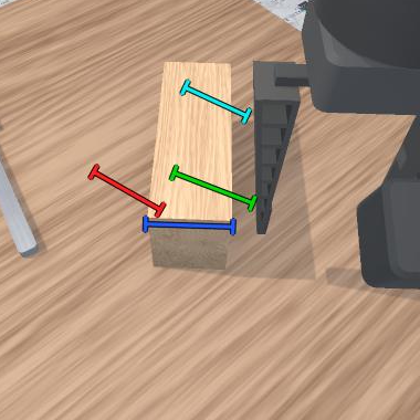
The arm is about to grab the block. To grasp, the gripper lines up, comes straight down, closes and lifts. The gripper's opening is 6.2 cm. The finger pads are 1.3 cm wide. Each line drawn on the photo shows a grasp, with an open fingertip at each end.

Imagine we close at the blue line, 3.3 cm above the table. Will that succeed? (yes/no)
yes
